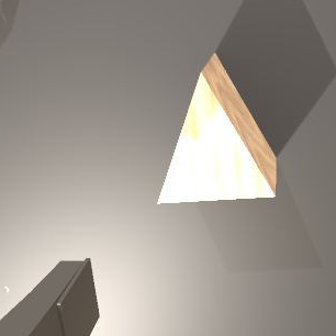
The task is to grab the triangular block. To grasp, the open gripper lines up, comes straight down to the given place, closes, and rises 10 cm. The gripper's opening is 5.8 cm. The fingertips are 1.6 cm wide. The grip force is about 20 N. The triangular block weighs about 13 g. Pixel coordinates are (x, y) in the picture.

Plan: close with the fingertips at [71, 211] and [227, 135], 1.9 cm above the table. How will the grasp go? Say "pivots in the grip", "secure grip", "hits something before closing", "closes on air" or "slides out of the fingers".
hits something before closing
